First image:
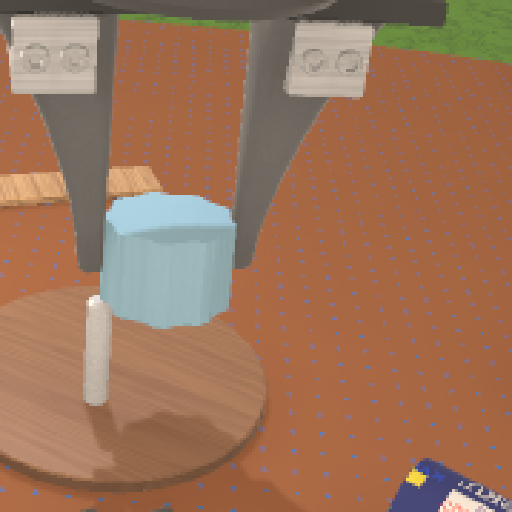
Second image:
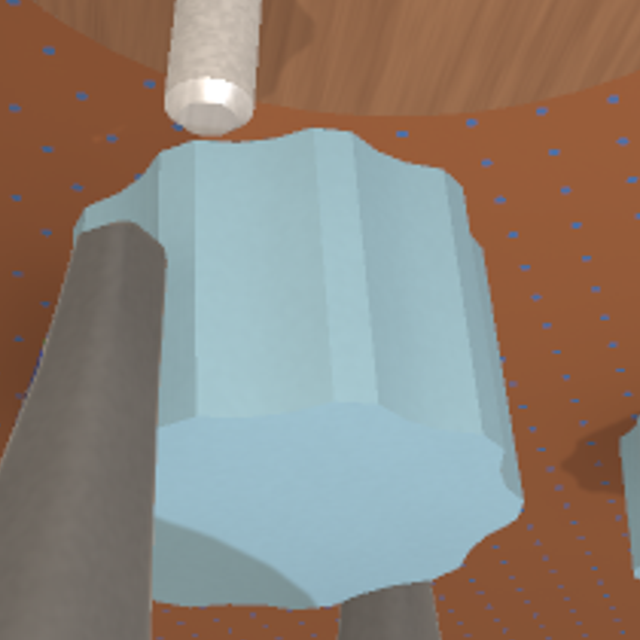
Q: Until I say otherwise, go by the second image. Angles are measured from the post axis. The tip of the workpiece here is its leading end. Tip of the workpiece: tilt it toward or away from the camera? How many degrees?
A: Toward, 3.6°
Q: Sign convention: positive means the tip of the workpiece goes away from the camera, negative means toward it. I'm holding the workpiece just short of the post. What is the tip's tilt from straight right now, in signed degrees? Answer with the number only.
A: 3.6
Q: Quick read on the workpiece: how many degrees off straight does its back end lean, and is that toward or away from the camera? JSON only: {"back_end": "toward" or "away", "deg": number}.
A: {"back_end": "toward", "deg": 3.6}
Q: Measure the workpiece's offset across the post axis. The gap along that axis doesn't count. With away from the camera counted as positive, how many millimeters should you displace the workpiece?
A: -14.7 mm
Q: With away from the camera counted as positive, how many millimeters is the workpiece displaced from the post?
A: 14.7 mm
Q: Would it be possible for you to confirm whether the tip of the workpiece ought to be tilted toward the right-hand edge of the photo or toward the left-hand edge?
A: It ought to be tilted toward the right-hand edge.
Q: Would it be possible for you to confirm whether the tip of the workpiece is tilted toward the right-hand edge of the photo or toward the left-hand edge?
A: It is tilted toward the left-hand edge.
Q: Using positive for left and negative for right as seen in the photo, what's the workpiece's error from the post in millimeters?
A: -5.9 mm
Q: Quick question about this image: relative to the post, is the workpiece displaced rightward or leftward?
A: It's displaced rightward.
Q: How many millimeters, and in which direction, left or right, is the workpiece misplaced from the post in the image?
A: 5.9 mm, right
